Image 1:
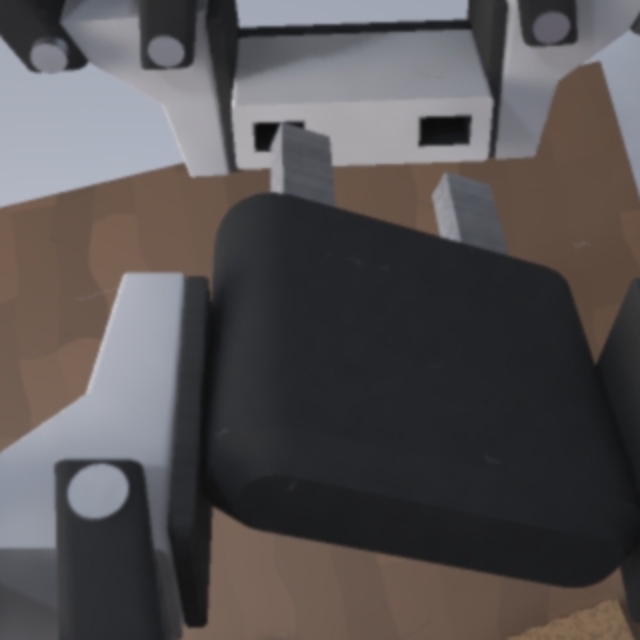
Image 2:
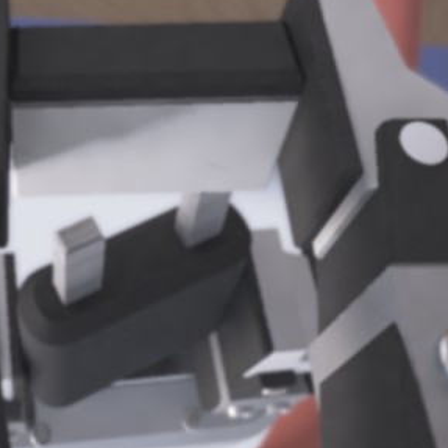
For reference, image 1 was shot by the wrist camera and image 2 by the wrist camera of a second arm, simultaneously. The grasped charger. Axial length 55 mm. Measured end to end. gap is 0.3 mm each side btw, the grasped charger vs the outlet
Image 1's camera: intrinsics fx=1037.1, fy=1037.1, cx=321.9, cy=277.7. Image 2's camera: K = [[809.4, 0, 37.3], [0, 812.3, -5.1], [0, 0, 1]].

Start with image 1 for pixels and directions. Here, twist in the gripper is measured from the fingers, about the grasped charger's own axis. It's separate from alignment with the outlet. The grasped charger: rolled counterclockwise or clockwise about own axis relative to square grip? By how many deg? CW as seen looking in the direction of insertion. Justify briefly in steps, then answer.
Across its tip, its midline runs from (275, 132) to (482, 194)
Square in the fingers, that would run from (269, 164) to (493, 164)
So it's rolled about 19° clockwise
So: 19° clockwise
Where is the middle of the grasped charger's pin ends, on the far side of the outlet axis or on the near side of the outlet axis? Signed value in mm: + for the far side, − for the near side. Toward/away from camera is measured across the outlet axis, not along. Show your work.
Image 1: tip at (382, 164), outlet at (362, 133)
Image 2: tip at (146, 203), outlet at (137, 162)
Let g be the gap along the axis, d the offset away from image 1's camera, and s the offset to the right in image 1
s ≈ 2.1 mm
In image 1 it looks 4.0 mm out along the axis: 0.53 g + 0.85 d - 0.01 s = 4.0
In image 2 it looks 5.5 mm out along the axis: 0.56 g - 0.82 d - 0.12 s = 5.5
Solving: g = 9.0 mm, d = -0.9 mm
So: -0.9
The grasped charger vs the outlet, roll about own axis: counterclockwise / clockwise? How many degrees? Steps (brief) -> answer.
Across its tip, its midline runs from (275, 132) to (482, 194)
Matched to the outlet, that would run from (269, 169) to (494, 159)
So it's rolled about 23° clockwise
So: 23° clockwise
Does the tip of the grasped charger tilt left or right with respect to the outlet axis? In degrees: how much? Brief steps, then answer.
Tip at (382, 164)
50 mm back along its center line: (429, 489)
If it were straight, that would be at (418, 476)
The difference has a component of 9.8 px right
At about 11.24 px/mm, that's 9.8 / 11.24 = 0.9 mm
Its tail end leans asin(0.9 / 50) = 1° that way, so its tip points left
So: 1° left
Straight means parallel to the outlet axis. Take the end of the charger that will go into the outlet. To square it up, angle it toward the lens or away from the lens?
Away from the lens
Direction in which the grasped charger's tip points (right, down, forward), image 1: [-0.04, -0.67, 0.75]
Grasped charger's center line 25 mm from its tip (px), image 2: (135, 276)
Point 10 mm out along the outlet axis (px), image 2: (131, 200)
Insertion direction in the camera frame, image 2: [0.00, -0.71, -0.71]
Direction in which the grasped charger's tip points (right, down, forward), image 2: [-0.02, -0.68, -0.74]
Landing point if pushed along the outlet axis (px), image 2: (152, 168)
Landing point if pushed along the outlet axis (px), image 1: (377, 126)
